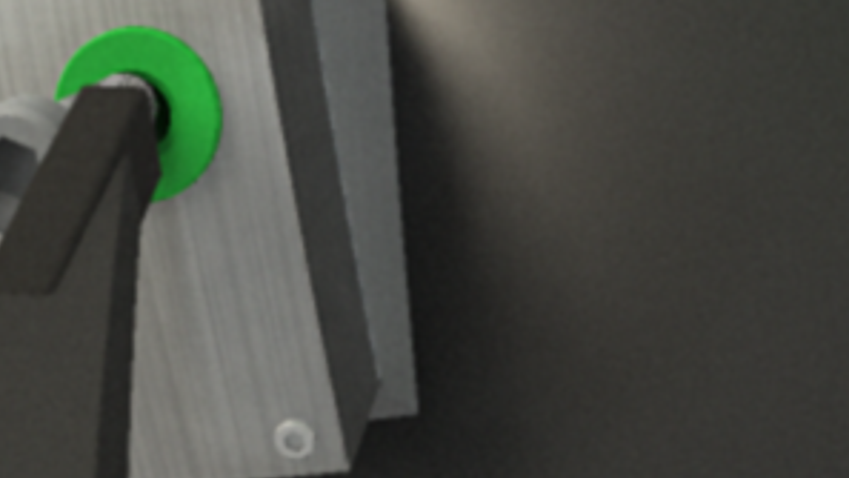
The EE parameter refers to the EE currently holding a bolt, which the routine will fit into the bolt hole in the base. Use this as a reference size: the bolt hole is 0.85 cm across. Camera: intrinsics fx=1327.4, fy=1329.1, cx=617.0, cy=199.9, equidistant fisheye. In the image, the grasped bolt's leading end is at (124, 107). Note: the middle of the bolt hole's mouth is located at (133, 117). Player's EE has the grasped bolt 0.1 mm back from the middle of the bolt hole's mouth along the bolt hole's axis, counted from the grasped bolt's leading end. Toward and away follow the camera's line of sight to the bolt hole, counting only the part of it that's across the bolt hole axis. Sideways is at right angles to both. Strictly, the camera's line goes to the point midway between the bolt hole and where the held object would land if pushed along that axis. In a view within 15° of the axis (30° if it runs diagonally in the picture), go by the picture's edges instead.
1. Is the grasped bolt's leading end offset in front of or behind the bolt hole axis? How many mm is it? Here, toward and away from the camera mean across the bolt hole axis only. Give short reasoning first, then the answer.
Tip at (124, 107), bolt hole at (133, 117)
Gap along the axis ≈ 0.1 mm
Pushed straight in, it lands at (125, 106)
Its miss has a component of 2.6 px away from the viewer
Scale that way ≈ 8.07 px/mm
Offset = 2.6 / 8.07 = 0.3 mm
Answer: 0.3 mm behind
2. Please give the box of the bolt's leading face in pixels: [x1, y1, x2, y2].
[94, 73, 156, 140]
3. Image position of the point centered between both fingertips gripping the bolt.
(28, 126)
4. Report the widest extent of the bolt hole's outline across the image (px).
74
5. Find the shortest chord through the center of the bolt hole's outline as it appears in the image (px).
68
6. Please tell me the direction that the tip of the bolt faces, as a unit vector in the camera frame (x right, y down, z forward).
[-0.03, -0.25, 0.97]
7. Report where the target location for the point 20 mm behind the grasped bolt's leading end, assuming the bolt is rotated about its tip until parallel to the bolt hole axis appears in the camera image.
(61, 143)
